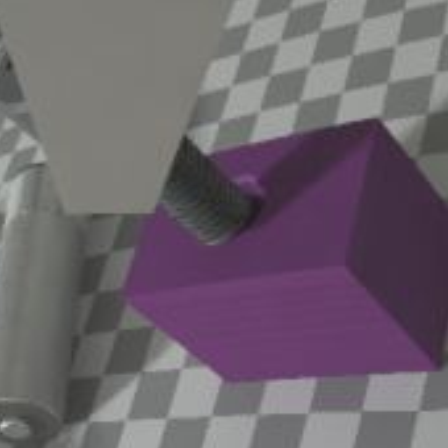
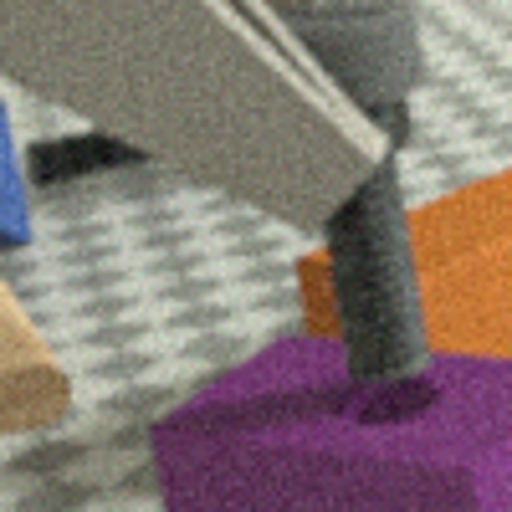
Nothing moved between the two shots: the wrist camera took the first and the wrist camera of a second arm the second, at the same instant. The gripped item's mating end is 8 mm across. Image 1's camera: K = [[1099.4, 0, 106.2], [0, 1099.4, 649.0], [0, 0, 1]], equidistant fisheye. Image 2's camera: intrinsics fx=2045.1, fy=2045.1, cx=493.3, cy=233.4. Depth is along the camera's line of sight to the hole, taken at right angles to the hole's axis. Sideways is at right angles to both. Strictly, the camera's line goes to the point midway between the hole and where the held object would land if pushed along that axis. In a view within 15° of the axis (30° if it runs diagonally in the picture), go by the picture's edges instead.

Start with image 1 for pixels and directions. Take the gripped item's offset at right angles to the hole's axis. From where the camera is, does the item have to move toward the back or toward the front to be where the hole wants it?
back

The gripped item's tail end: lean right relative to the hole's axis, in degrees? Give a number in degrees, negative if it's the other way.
1
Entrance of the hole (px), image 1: (231, 208)
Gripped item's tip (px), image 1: (223, 218)
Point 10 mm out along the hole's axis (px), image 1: (180, 161)
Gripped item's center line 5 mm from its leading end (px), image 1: (199, 195)
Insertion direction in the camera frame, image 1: [0.65, 0.29, 0.70]
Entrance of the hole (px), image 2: (384, 400)
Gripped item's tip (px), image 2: (390, 367)
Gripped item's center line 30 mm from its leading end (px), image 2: (333, 44)
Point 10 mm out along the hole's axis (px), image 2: (370, 296)
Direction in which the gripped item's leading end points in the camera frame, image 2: [0.15, 0.94, 0.29]
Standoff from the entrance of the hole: 2 mm
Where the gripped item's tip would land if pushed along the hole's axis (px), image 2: (392, 385)
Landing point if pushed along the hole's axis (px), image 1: (231, 227)

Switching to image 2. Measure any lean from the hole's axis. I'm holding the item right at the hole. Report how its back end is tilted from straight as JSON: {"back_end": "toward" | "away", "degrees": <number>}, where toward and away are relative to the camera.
{"back_end": "away", "degrees": 2}

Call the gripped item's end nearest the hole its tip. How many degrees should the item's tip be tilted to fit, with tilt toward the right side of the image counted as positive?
-2°

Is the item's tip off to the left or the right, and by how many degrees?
The right, 2°
